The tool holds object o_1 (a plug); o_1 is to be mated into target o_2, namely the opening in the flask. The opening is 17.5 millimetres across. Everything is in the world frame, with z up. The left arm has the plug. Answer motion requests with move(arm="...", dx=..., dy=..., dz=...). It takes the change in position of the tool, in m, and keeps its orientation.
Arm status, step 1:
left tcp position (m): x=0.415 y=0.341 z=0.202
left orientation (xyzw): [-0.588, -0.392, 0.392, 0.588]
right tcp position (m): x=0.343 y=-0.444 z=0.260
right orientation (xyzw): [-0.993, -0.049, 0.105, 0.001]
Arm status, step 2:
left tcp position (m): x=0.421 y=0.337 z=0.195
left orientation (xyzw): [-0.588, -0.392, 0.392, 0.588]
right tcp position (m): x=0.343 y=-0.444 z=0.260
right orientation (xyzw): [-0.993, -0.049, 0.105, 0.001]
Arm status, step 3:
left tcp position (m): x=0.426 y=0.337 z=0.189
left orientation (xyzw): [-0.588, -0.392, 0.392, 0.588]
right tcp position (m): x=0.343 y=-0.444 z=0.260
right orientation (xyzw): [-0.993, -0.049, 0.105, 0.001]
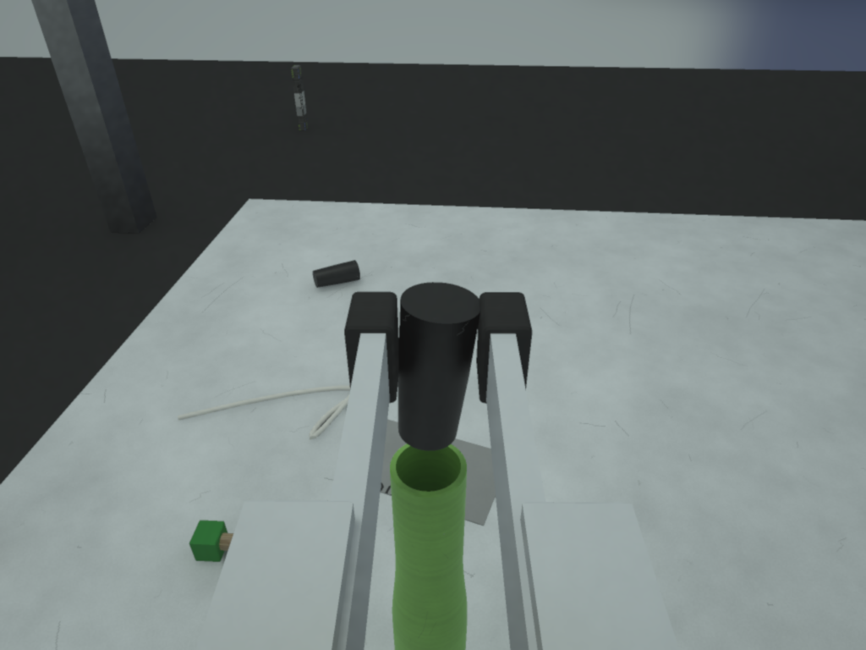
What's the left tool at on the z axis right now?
0.189 m

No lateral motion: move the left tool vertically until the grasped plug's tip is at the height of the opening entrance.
move(arm="left", dx=0.000, dy=0.000, dz=-0.013)

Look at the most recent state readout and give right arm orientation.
[-0.993, -0.049, 0.105, 0.001]
